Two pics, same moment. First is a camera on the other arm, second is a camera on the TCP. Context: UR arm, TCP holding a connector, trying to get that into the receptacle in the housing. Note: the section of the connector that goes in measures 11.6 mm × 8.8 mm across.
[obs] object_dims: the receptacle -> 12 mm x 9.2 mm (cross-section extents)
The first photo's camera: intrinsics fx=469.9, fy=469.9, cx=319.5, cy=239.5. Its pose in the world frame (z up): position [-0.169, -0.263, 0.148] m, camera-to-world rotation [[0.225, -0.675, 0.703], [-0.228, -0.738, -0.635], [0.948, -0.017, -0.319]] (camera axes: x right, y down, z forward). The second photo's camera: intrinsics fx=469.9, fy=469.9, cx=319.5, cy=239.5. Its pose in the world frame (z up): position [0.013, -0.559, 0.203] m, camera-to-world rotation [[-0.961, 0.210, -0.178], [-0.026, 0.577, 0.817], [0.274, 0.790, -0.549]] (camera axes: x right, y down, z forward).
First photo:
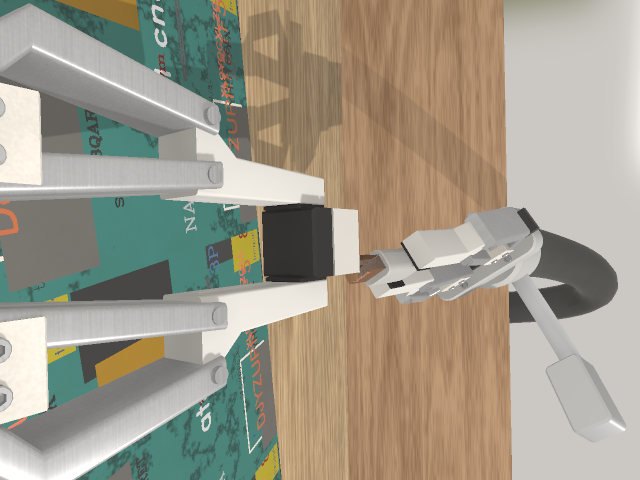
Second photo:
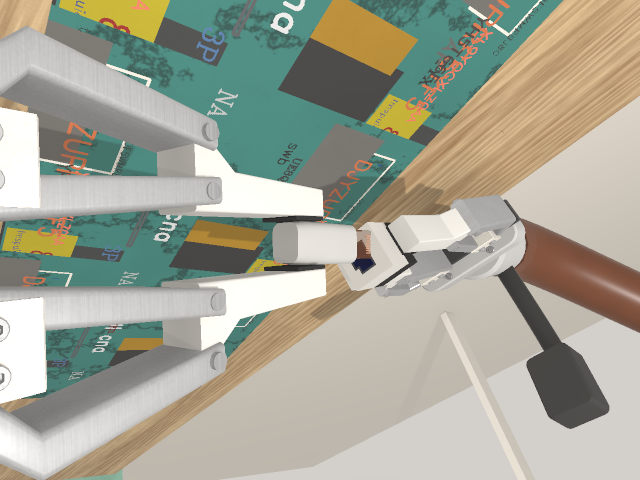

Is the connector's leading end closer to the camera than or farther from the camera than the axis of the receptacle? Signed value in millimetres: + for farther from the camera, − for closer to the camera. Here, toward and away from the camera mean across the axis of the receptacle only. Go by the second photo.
-10.5

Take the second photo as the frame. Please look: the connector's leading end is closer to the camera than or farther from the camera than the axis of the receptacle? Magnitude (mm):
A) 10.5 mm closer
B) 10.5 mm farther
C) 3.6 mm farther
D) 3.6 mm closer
A

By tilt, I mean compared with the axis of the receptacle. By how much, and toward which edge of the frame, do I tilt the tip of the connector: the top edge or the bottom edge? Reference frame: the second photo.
2° toward the top edge

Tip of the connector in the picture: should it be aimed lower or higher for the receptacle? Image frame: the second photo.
higher

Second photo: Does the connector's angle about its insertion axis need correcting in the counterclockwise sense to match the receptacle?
Yes.

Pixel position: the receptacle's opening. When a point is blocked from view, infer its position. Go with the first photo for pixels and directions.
[332, 241]

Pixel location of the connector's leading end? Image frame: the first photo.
[355, 270]

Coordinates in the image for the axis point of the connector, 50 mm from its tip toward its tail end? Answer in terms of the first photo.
[405, 264]

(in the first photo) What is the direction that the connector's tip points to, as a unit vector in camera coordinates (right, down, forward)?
[-0.55, 0.01, -0.83]

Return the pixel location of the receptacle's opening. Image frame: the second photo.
[361, 256]

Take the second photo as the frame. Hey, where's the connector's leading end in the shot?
[364, 244]

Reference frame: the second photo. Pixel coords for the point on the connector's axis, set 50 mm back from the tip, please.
[286, 242]

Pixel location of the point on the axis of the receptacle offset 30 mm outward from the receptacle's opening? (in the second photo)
[324, 260]

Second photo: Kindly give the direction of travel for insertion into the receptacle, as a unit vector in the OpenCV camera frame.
[0.58, -0.02, 0.81]

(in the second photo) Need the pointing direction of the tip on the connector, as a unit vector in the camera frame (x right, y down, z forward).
[0.60, 0.02, 0.80]

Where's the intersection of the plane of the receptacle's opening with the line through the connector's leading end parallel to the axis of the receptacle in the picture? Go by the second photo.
[381, 244]

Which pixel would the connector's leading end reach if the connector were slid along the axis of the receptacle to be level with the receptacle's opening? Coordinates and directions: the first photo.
[334, 272]
